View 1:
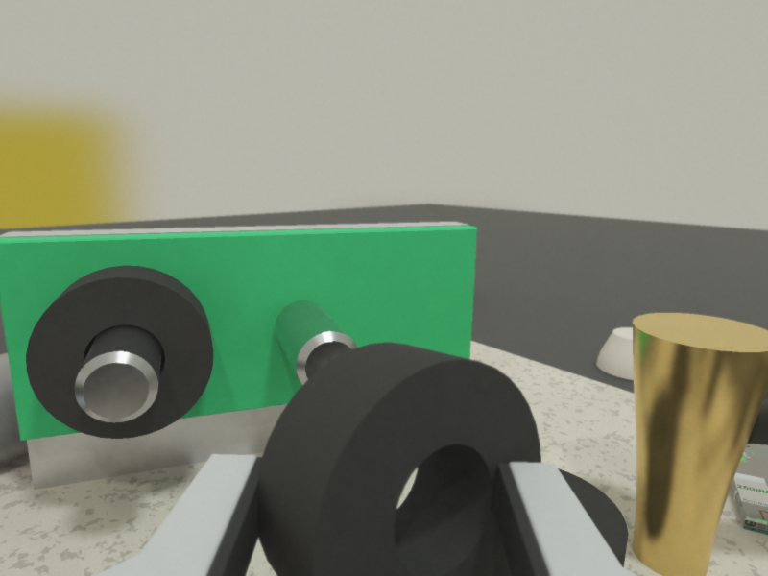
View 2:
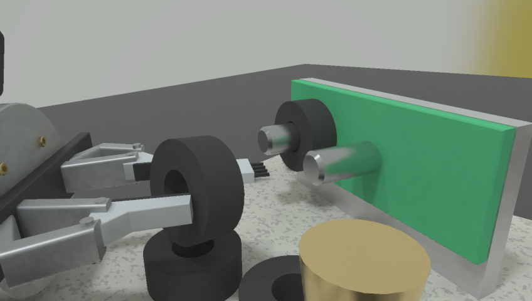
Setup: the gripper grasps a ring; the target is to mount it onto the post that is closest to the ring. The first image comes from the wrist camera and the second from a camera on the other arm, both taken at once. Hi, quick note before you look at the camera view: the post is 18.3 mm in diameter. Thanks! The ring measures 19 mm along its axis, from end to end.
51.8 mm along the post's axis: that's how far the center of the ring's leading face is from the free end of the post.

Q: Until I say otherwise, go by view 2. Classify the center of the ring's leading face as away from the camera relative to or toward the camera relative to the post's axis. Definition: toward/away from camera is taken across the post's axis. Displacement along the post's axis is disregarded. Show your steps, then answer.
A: View 2: leading end at (211, 185), post at (310, 168)
View 1: leading end at (375, 469), post at (330, 366)
Let g be the gap along the axis, d the offset away from view 2's camera, and s the offset downward in view 2
s ≈ -2.0 mm
In view 2 it looks 46.3 mm out along the axis: 0.84 g + 0.54 d = 46.3
In view 1 it looks -4.6 mm across the axis (right is positive): -0.99 d - 0.13 s = -4.6
Solving: g = 52.0 mm, d = 4.9 mm
=> away

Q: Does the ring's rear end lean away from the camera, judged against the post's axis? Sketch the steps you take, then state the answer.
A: If it were straight, the ring would be seen about 73° from end-on
It's seen about 55° from end-on
Its rear end leans 73 - 55 = 18° toward the camera, so its leading end points away from the camera
=> no
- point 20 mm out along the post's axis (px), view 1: (352, 395)
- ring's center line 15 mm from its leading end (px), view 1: (430, 501)
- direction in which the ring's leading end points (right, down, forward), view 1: [-0.60, -0.06, 0.80]
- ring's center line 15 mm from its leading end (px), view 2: (183, 191)
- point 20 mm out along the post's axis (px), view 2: (276, 176)
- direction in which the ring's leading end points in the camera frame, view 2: [0.72, -0.11, 0.68]
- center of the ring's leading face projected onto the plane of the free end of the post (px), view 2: (304, 166)
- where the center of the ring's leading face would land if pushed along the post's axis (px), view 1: (311, 369)

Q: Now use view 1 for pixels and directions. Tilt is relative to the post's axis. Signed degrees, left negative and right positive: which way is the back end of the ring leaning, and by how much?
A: +17°

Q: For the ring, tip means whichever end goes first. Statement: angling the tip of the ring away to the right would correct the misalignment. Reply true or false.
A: true
